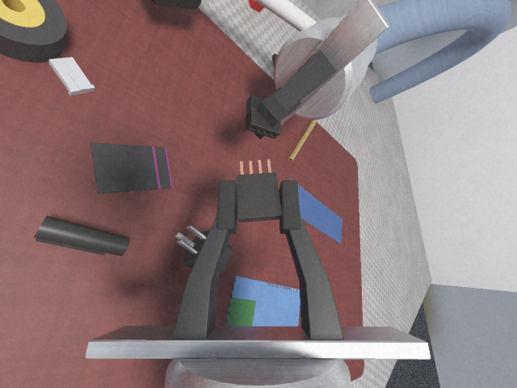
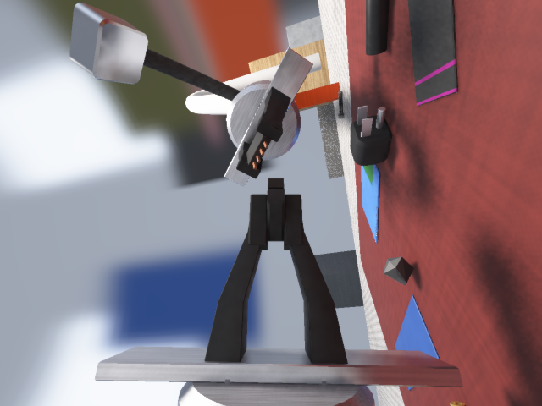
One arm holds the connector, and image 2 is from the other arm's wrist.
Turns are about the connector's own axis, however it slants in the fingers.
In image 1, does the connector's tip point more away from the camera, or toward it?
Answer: away

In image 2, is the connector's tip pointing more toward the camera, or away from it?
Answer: toward
